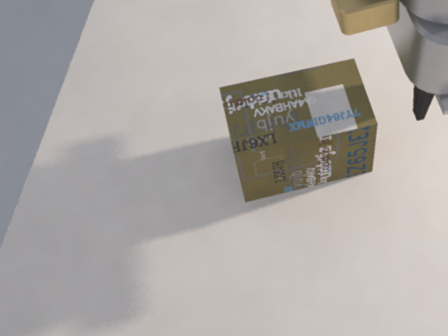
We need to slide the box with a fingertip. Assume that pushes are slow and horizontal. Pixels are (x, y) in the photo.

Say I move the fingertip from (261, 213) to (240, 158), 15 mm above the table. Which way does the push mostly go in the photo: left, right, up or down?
up

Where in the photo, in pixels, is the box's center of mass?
(298, 131)

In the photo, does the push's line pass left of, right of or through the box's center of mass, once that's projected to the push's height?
Left of it

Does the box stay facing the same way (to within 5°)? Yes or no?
No
